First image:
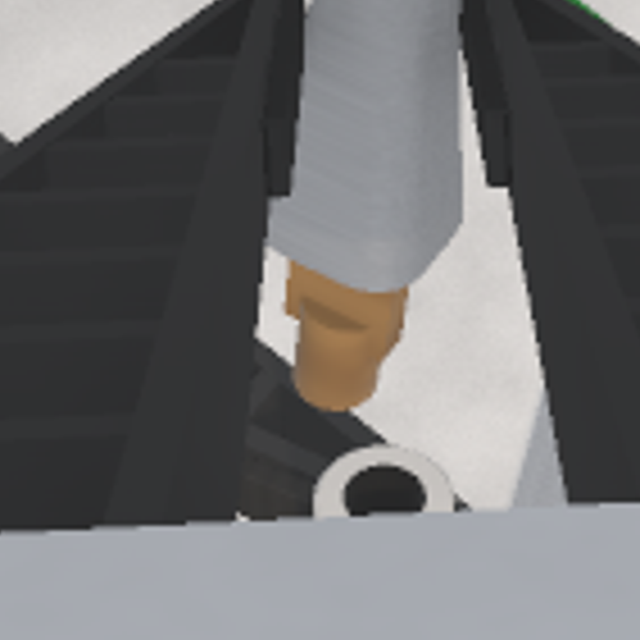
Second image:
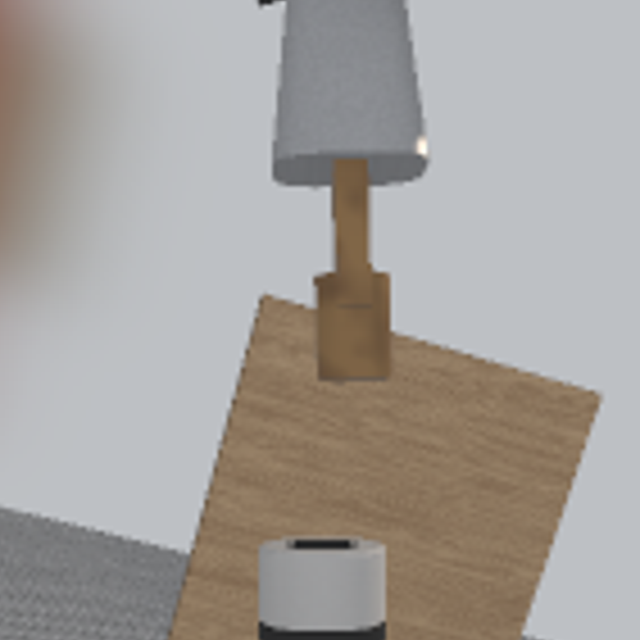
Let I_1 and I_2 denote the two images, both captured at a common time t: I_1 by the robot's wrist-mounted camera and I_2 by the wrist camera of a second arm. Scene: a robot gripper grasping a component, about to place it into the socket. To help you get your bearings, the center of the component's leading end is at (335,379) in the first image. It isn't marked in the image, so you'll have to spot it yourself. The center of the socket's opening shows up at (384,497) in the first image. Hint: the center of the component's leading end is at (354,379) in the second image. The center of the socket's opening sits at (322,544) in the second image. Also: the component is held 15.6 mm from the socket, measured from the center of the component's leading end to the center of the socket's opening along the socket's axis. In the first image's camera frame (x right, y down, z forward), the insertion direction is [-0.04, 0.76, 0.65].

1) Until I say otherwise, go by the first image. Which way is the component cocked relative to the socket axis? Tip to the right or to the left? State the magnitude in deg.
Left, 5°

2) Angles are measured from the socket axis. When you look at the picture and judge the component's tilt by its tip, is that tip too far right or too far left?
The tip is too far left.

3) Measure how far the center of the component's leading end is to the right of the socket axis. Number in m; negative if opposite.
-0.0042

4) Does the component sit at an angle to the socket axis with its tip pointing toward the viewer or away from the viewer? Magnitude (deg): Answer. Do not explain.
Away, 1°
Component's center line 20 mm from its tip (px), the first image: (359,199)
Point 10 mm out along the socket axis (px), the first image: (386,417)
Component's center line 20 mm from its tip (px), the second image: (348,153)
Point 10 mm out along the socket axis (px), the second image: (322,439)
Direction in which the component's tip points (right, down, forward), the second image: [0.03, 0.99, 0.12]
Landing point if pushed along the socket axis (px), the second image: (354,549)
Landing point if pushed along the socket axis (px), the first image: (334,505)

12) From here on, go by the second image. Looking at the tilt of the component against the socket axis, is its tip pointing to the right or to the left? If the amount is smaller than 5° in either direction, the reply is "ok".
ok

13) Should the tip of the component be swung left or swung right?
It should be swung left.
